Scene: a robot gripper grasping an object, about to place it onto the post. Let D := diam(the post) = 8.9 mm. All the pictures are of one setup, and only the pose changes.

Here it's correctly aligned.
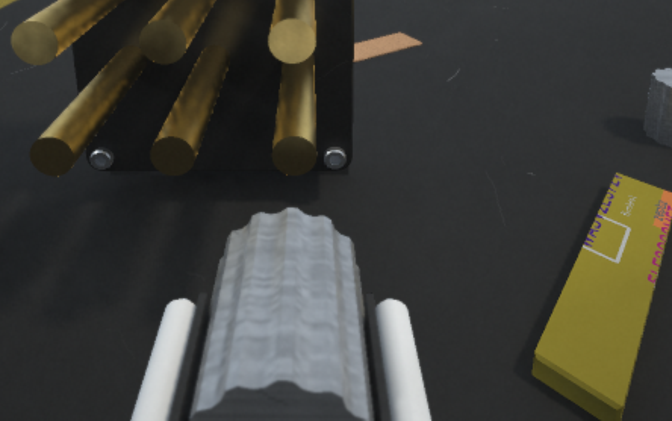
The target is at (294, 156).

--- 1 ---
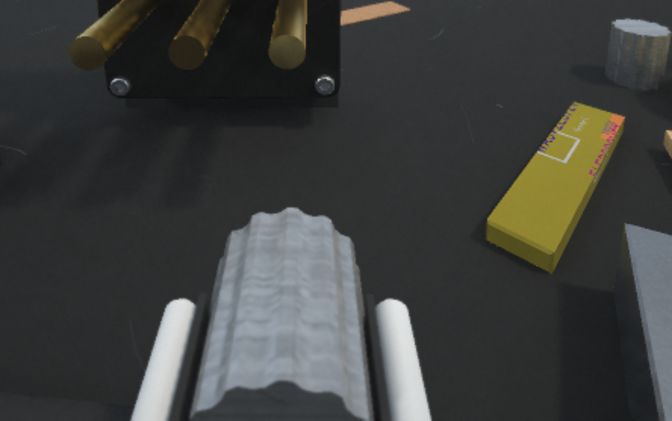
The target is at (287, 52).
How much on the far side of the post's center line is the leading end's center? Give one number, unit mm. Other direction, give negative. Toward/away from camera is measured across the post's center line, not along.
+11

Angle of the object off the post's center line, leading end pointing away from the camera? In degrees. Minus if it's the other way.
0

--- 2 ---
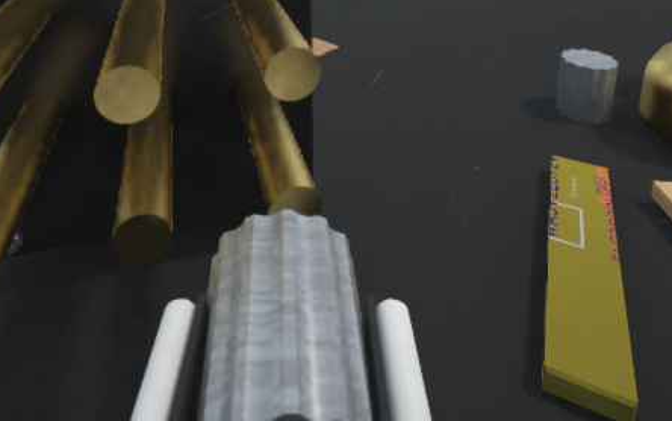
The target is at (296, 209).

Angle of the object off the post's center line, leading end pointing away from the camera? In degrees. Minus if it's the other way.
-6

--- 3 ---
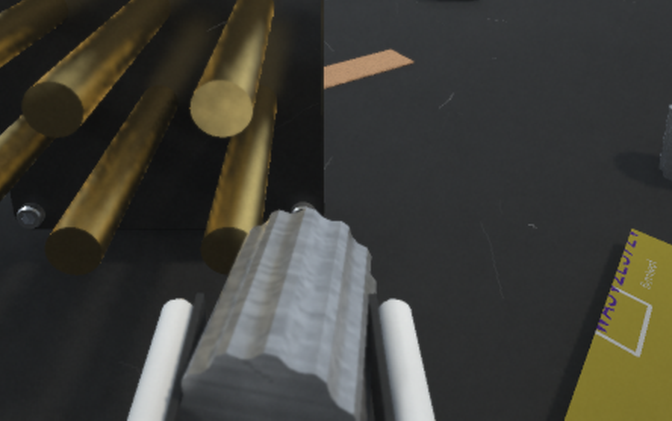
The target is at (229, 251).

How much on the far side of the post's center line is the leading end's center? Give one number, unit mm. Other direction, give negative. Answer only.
-1

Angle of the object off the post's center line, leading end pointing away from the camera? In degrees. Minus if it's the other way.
+5

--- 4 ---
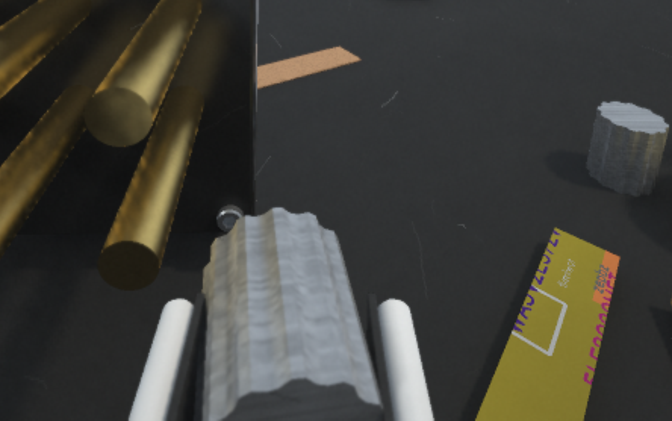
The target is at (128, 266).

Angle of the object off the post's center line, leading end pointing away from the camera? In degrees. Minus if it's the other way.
+2

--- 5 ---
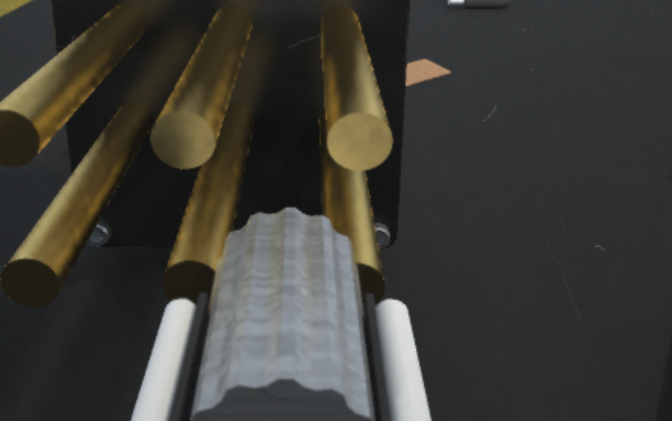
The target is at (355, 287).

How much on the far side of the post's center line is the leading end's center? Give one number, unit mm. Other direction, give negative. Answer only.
-4

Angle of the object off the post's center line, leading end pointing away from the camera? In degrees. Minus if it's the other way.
0
